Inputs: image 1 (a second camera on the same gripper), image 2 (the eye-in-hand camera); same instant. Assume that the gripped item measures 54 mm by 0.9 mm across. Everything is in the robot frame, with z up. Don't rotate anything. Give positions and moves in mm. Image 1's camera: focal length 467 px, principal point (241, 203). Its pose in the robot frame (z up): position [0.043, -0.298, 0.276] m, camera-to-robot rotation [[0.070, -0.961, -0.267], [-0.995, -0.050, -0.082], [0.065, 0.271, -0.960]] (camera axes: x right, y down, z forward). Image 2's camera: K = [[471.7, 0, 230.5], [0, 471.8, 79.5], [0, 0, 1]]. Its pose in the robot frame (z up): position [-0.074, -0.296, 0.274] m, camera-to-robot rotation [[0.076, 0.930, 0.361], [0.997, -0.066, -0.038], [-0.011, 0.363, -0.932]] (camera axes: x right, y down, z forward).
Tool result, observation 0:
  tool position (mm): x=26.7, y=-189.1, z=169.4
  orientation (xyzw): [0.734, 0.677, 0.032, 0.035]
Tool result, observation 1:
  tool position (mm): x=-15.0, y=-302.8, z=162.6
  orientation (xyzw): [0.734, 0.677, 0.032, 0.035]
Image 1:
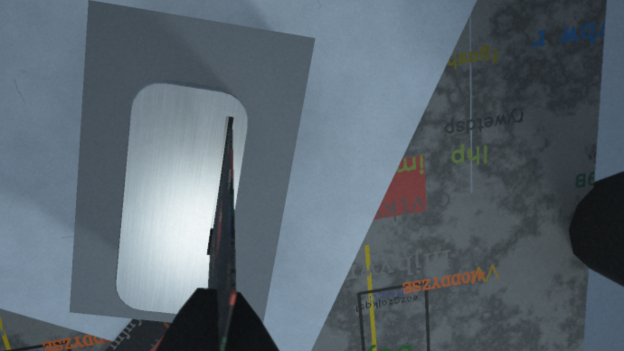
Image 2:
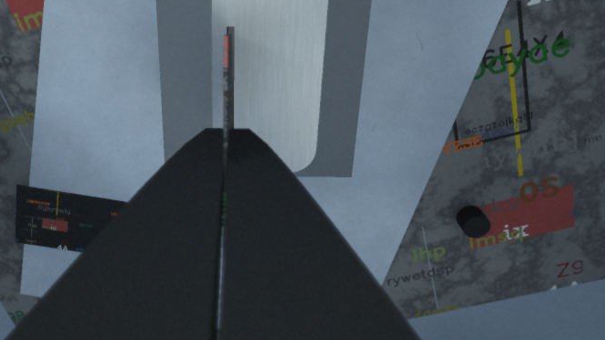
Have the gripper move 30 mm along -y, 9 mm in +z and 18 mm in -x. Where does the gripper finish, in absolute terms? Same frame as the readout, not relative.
x=-33.0, y=-332.8, z=171.6
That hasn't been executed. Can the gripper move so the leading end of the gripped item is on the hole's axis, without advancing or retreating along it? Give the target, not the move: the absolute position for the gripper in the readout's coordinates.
x=-15.7, y=-302.7, z=162.6
